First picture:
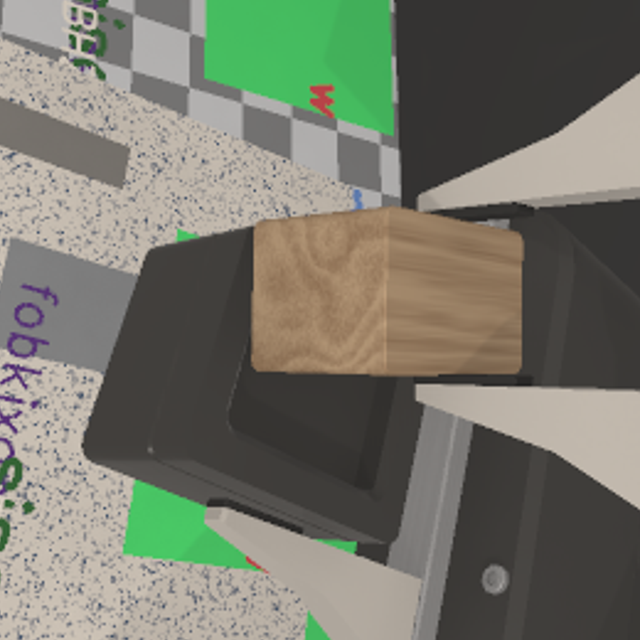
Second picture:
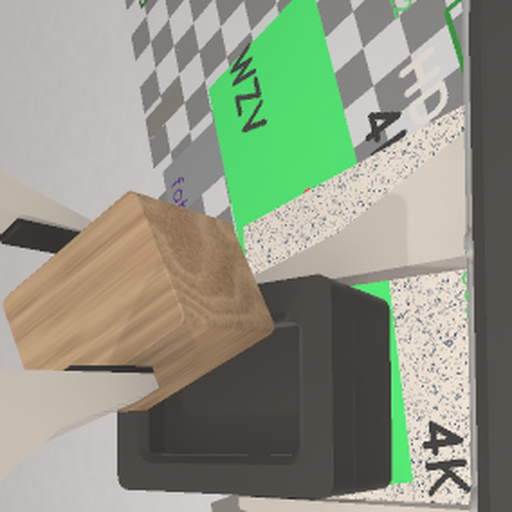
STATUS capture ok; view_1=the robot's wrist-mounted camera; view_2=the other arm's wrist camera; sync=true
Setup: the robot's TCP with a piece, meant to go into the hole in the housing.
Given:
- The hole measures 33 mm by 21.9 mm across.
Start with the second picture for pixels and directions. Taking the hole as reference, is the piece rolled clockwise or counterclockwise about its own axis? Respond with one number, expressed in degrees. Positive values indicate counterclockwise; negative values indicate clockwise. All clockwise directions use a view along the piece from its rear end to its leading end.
+23
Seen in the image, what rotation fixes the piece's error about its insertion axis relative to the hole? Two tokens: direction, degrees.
clockwise 23
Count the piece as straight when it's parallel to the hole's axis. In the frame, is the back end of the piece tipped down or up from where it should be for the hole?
down
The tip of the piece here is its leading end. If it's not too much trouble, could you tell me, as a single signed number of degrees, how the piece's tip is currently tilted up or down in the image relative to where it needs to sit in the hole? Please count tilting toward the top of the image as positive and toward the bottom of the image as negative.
+4°
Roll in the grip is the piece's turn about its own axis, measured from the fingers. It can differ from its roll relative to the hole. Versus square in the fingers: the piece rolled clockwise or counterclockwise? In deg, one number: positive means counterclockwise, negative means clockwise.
0
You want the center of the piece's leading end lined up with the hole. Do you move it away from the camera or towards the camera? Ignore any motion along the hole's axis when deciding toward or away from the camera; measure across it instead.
Towards
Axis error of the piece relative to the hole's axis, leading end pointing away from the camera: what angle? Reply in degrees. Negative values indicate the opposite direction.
+2
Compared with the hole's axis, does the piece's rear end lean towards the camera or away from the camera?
Towards
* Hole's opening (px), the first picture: (328, 393)
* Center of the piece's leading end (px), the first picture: (331, 301)
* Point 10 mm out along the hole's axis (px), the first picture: (379, 390)
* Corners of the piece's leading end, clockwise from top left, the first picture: (253, 218), (398, 242), (396, 370), (250, 371)
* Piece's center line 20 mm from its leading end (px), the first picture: (436, 297)
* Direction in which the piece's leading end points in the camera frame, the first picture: [-0.79, 0.01, 0.61]
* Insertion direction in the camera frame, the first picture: [-0.79, 0.09, 0.60]
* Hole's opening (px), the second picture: (213, 391)
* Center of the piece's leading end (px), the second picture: (184, 320)
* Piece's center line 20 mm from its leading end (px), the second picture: (103, 312)
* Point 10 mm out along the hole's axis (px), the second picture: (175, 388)
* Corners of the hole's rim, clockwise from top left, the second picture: (142, 337), (294, 319), (295, 455), (143, 454)
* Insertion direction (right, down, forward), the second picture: [0.57, 0.02, 0.82]
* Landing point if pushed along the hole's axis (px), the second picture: (188, 321)
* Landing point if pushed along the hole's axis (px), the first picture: (324, 302)
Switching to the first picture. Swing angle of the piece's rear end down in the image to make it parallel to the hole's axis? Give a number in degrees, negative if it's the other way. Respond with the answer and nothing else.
-4
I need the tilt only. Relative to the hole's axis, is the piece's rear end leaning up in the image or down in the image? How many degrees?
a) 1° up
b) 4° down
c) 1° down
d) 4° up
b
